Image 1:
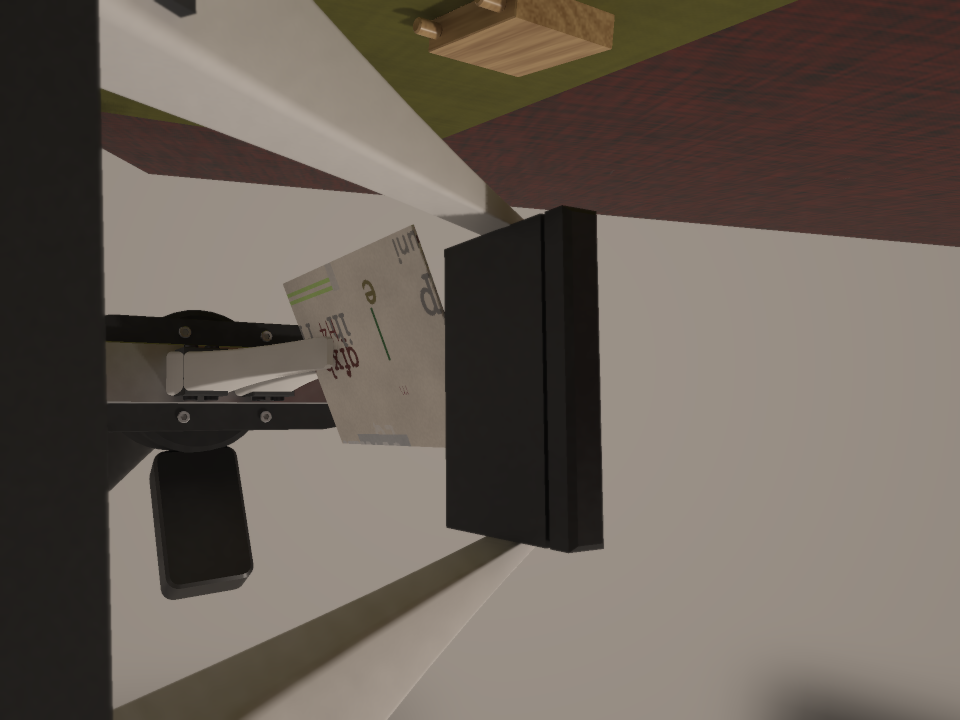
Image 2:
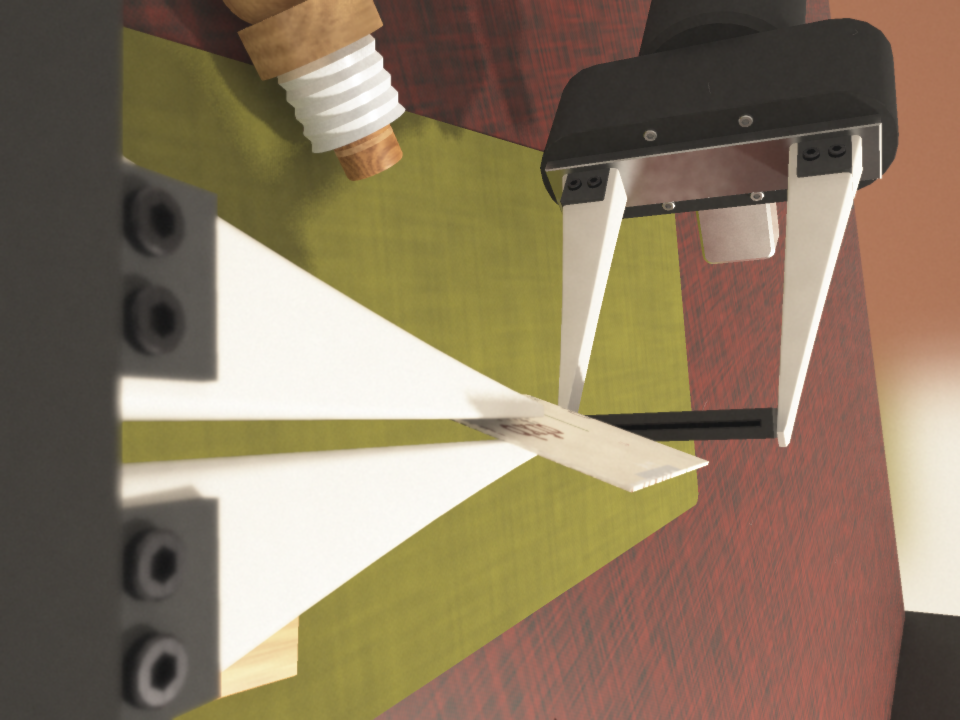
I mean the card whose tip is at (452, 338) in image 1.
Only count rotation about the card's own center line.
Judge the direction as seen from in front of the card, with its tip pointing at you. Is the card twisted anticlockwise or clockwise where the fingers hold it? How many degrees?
Anticlockwise, 21.9°
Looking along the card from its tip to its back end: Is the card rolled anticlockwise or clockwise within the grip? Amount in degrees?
Anticlockwise, 21.9°
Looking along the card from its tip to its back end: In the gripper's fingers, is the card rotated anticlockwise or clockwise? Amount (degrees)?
Anticlockwise, 21.9°
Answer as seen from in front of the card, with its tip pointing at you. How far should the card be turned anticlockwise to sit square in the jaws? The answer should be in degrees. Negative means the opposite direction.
-21.9
